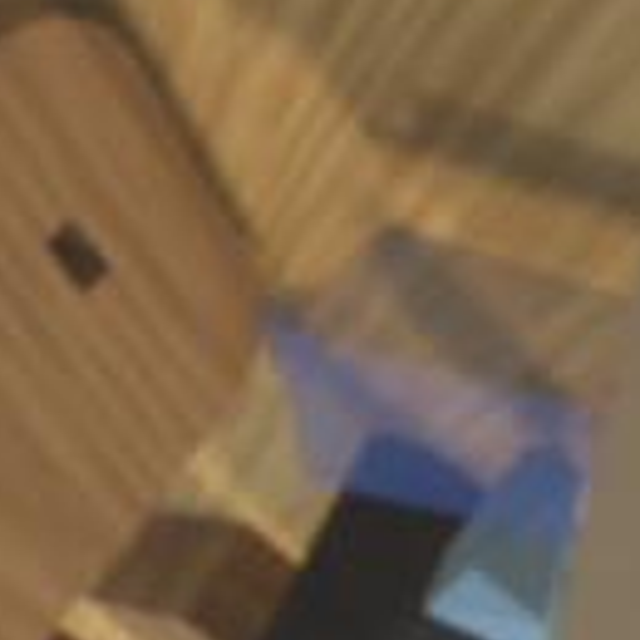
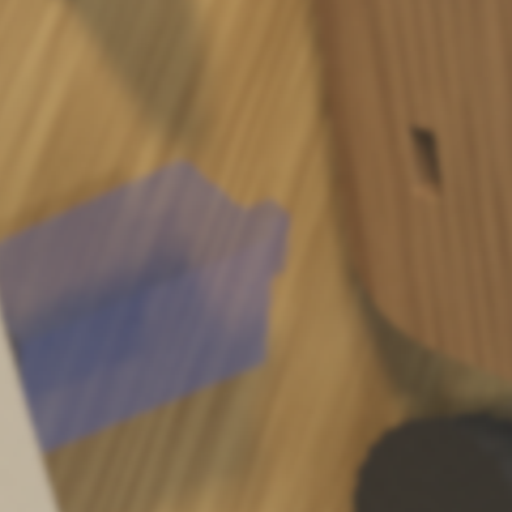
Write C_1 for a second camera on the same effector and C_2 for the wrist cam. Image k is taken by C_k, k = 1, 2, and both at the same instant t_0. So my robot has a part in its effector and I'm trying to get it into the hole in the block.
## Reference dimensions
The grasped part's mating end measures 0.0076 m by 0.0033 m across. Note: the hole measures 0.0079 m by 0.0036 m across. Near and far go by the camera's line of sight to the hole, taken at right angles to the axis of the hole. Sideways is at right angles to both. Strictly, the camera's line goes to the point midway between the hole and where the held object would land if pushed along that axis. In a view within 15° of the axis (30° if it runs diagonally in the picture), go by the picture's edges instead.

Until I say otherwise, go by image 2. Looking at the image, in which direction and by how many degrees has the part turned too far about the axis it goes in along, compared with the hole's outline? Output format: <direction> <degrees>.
clockwise 18

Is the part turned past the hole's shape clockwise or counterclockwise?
clockwise

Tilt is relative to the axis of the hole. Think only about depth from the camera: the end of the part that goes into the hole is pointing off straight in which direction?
Toward the camera

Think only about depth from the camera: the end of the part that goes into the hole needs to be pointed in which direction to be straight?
Away from the camera

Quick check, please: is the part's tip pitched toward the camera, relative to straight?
Yes

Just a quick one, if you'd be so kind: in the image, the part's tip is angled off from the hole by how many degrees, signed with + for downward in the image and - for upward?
+2°

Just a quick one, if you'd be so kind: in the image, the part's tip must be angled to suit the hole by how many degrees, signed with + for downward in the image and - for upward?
-2°
